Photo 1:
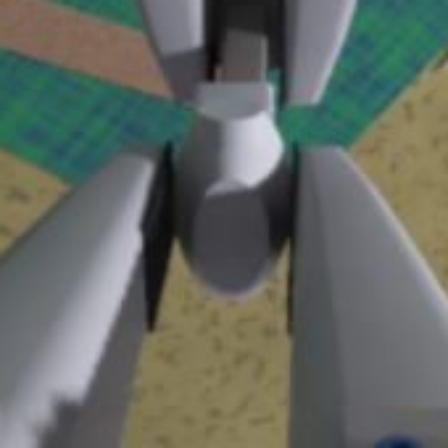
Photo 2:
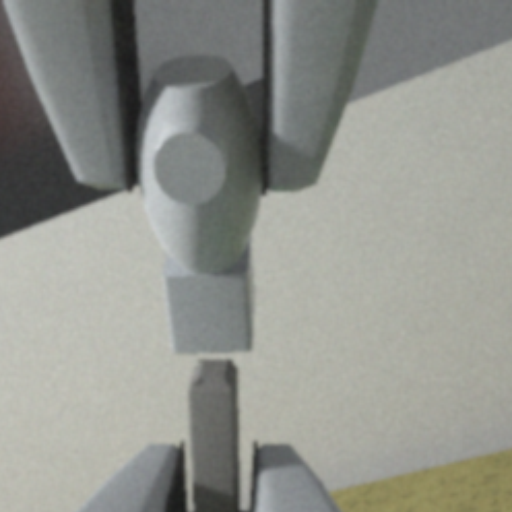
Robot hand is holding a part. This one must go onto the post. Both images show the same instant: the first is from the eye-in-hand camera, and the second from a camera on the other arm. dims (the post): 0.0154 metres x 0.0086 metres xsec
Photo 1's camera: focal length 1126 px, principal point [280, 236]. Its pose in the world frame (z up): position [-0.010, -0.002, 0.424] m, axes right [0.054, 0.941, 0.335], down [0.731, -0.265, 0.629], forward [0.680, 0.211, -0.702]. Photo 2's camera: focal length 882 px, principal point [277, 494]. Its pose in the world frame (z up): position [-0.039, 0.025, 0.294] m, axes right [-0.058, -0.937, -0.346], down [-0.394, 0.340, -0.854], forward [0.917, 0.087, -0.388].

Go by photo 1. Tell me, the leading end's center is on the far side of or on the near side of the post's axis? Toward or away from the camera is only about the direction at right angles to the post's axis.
near side
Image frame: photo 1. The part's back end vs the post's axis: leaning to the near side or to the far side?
near side
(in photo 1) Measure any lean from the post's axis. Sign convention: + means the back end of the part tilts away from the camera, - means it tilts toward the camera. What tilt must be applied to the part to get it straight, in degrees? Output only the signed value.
+14
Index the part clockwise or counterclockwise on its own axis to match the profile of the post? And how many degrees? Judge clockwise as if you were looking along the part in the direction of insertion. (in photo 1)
0 degrees
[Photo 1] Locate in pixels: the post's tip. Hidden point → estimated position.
[241, 123]
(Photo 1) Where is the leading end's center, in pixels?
[234, 135]
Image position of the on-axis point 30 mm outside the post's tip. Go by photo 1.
[235, 222]
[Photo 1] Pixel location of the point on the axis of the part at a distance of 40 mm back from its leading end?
[231, 231]
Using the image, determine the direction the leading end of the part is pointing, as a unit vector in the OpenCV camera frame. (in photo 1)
[-0.02, -0.45, 0.89]
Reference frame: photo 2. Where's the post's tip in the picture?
[213, 368]
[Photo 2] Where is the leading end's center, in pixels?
[215, 324]
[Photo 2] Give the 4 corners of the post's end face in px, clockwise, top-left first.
[198, 358], [232, 358], [229, 379], [192, 379]
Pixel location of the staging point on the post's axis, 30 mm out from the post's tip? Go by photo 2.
[207, 200]
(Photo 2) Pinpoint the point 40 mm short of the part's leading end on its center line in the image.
[194, 85]
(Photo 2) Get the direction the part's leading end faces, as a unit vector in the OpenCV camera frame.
[0.03, 0.77, 0.63]
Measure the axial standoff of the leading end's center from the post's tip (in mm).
9 mm
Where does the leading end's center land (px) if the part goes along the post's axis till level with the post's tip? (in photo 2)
[216, 374]
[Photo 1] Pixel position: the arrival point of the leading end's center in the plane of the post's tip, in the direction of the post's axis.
[236, 106]
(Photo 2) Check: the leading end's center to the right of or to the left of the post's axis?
right
